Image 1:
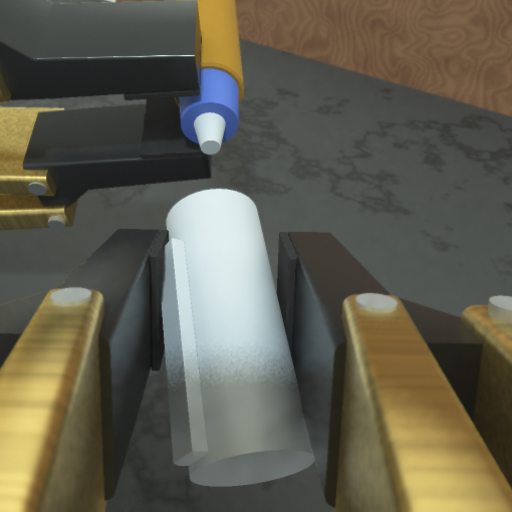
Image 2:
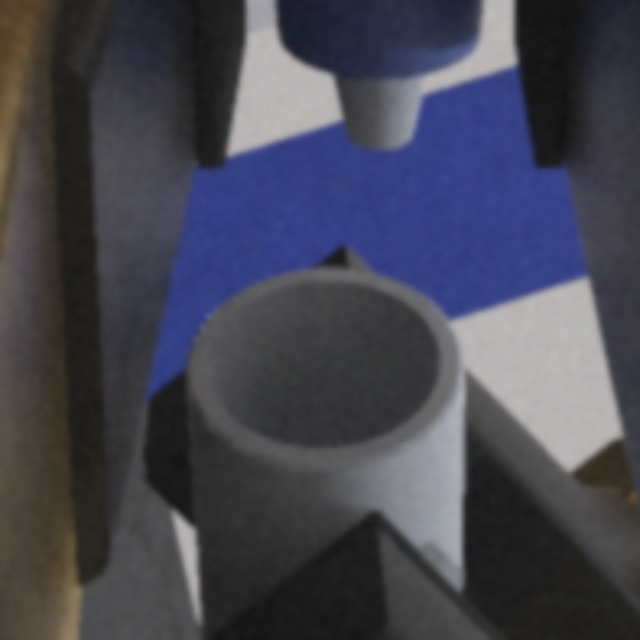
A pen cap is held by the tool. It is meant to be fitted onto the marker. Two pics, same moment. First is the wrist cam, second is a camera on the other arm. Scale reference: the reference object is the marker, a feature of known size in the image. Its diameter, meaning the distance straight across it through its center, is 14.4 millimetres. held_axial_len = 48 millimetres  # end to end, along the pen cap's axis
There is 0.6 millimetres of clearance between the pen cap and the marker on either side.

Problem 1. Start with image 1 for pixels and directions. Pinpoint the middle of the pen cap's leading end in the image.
(211, 218)

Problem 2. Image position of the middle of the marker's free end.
(210, 147)

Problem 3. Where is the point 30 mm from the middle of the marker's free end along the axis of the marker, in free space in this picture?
(214, 263)

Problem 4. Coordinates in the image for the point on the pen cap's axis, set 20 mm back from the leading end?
(225, 304)

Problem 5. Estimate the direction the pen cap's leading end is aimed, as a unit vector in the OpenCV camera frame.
[-0.13, -0.77, 0.63]

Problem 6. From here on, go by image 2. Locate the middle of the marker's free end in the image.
(379, 132)

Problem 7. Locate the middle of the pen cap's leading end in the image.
(325, 359)

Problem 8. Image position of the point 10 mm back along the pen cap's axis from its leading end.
(327, 472)

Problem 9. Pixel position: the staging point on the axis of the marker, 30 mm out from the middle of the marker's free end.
(378, 517)

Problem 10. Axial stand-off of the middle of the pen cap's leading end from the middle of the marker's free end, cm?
1.68 cm

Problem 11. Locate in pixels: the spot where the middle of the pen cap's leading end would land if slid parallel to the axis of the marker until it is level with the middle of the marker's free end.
(323, 136)

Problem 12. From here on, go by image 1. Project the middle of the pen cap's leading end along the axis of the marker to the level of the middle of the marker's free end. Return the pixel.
(209, 159)

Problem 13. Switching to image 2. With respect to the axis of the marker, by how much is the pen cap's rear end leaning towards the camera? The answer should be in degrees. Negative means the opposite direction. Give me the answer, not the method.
-6

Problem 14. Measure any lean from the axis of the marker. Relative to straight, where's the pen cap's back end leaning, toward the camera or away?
It's leaning away from the camera.

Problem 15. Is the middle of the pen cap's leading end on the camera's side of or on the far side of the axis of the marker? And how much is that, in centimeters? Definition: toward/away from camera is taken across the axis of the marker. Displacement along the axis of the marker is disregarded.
0.04 cm to the camera's side

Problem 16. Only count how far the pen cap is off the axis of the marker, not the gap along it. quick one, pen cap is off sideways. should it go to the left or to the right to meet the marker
to the right

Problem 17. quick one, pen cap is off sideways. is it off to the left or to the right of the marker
to the left

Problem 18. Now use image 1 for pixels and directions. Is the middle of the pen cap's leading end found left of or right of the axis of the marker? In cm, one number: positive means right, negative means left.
-0.02
